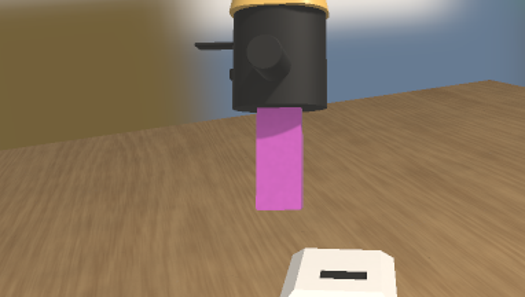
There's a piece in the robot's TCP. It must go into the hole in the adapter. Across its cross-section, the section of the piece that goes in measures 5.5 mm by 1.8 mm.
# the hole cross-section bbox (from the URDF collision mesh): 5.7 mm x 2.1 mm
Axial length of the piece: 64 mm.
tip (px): (279, 209)
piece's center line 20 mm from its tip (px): (279, 48)
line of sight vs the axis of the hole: 63°
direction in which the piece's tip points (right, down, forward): [0.02, 0.99, -0.17]
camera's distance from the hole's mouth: 7.4 cm
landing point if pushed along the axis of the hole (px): (280, 271)
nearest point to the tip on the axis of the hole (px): (344, 212)

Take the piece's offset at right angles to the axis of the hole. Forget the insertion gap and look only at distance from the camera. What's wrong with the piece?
Too far from the camera.

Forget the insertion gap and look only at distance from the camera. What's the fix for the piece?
Move it toward the camera.

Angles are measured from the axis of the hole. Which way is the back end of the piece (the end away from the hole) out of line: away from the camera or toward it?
Away from the camera

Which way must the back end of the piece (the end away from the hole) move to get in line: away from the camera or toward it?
Toward it

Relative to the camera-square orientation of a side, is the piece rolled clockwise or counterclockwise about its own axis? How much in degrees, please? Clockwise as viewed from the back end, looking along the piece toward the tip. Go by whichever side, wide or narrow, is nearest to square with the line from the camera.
clockwise, 9°

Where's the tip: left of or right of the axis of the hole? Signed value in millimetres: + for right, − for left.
-7.8

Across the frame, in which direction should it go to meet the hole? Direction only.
right
